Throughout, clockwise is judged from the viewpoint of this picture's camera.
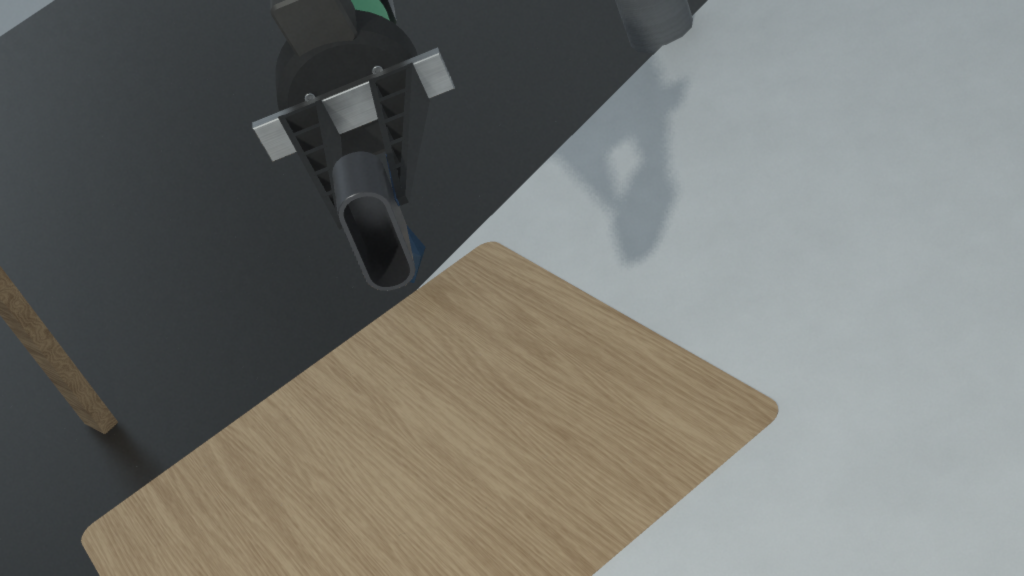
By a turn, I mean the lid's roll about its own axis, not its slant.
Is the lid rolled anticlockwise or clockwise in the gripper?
clockwise
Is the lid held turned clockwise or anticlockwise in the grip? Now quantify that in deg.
5° clockwise
